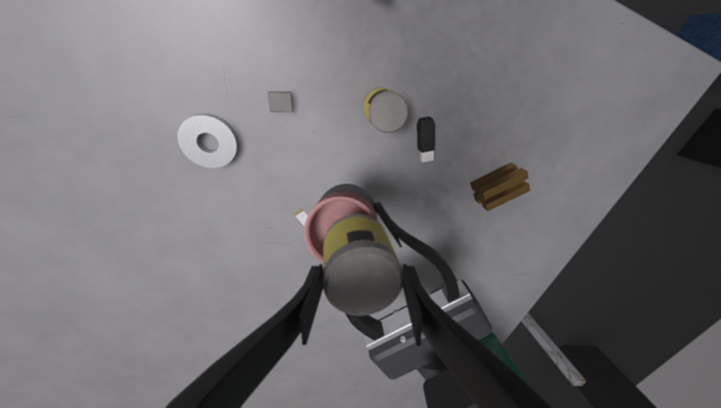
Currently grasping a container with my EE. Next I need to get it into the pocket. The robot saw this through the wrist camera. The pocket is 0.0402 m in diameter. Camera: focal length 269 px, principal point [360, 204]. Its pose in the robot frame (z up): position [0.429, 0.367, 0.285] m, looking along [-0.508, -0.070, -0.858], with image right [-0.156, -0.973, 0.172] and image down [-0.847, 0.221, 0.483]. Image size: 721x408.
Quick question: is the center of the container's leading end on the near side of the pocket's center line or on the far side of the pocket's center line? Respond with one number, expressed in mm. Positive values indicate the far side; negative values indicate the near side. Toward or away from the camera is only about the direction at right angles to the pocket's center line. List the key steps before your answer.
Leading end at [355, 241], pocket at [341, 233]
Gap along the axis ≈ 7.8 mm
Pushed straight in, it lands at [356, 236]
Its miss has a component of 0.3 px to the far side
Scale that way ≈ 1.54 px/mm
Offset = 0.3 / 1.54 = 0.2 mm
So: 0.2

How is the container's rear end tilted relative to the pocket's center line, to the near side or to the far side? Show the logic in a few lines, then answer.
Leading end at [355, 241]
30 mm back along its center line: [361, 271]
If it were straight, that would be at [352, 264]
The difference has a component of 5.0 px to the far side
At about 1.92 px/mm, that's 5.0 / 1.92 = 2.6 mm
Its rear end leans asin(2.6 / 30) = 5° that way, so its leading end points to the near side
So: far side

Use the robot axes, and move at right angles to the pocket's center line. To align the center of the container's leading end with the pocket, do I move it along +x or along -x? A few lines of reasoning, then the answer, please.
Move right ≈ -9.3 mm, along [-0.33, -0.91, 0.25]
Move to the far side ≈ -0.2 mm, along [-0.90, 0.38, 0.22]
x: -9.3 × -0.33 + -0.2 × -0.9 = 3.2 mm
So: +x

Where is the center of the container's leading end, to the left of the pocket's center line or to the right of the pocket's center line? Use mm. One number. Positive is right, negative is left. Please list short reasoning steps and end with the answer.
Leading end at [355, 241], pocket at [341, 233]
Gap along the axis ≈ 7.8 mm
Pushed straight in, it lands at [356, 236]
Its miss has a component of 15.2 px right
Scale that way ≈ 1.64 px/mm
Offset = 15.2 / 1.64 = 9.3 mm
So: 9.3

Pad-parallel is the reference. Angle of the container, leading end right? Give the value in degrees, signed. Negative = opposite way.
-8

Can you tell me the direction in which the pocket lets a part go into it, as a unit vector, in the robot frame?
[-0.30, -0.15, -0.94]

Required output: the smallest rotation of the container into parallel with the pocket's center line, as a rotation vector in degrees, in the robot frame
[-7, 8, 1]

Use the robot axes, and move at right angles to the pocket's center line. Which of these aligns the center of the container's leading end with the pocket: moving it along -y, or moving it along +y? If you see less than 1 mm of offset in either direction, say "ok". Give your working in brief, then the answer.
Move right ≈ -9.3 mm, along [-0.33, -0.91, 0.25]
Move to the far side ≈ -0.2 mm, along [-0.90, 0.38, 0.22]
y: -9.3 × -0.91 + -0.2 × 0.38 = 8.4 mm
So: +y
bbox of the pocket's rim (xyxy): [308, 201, 373, 263]
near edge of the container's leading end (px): [361, 216]
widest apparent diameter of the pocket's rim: 66 px
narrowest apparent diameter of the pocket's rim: 61 px
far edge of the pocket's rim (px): [335, 263]
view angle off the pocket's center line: 21°
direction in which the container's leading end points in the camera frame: [-0.12, -0.35, 0.93]
